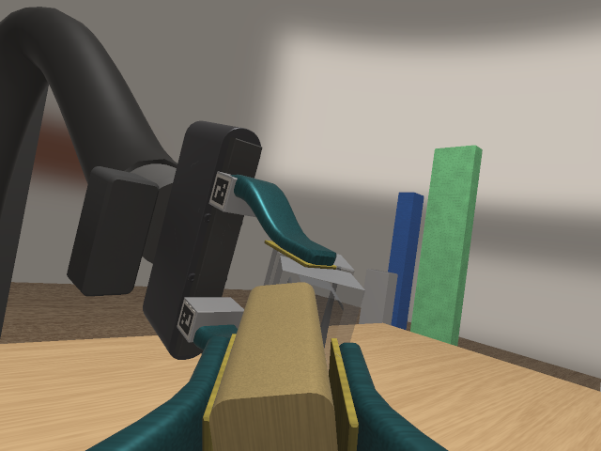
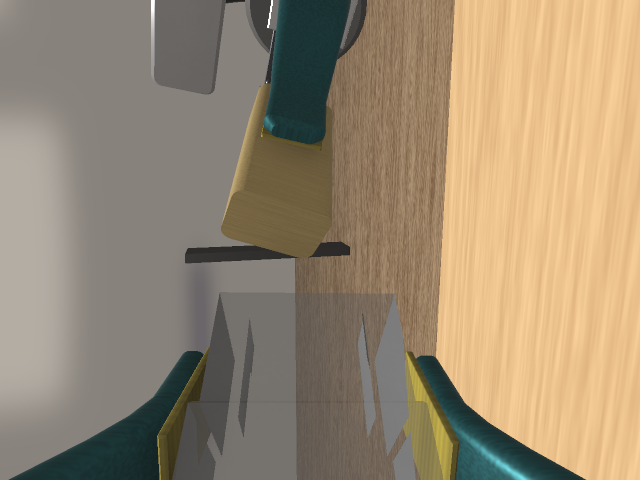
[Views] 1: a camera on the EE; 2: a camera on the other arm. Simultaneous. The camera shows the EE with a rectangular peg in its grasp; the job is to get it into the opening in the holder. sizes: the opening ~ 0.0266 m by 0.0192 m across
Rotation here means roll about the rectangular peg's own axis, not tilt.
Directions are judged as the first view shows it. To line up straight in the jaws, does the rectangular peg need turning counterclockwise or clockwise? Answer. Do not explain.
clockwise

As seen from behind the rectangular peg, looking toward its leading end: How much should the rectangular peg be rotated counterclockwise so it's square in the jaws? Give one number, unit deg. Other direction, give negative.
-7.9

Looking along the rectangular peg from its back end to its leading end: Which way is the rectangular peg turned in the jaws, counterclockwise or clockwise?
counterclockwise
